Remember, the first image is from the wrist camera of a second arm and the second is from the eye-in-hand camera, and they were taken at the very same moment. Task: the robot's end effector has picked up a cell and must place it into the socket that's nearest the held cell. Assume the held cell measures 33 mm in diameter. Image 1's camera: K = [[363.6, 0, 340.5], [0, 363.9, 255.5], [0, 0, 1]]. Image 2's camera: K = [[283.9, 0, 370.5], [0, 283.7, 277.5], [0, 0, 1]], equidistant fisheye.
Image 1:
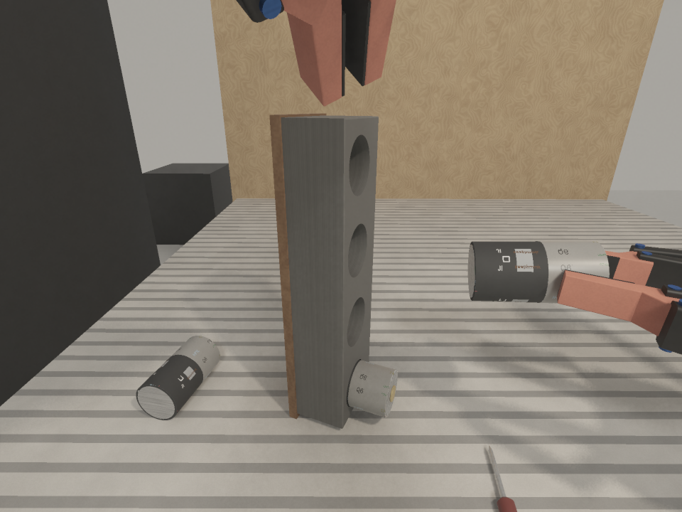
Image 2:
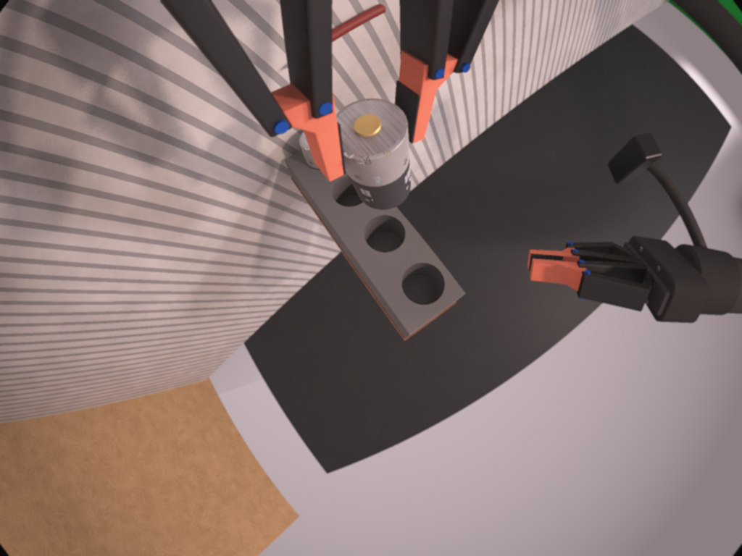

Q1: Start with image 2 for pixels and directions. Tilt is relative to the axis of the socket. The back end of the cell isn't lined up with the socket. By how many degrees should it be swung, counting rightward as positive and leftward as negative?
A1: +6°
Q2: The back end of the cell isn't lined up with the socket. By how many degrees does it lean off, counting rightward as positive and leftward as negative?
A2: -6°
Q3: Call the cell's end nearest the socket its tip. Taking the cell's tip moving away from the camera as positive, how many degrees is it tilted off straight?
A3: 10°
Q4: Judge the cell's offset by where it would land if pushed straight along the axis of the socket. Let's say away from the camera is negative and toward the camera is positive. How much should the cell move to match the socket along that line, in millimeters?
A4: +1.3 mm
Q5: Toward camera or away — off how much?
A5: 1.3 mm away from the camera.
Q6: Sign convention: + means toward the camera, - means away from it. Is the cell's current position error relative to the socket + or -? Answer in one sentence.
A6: The error is -.
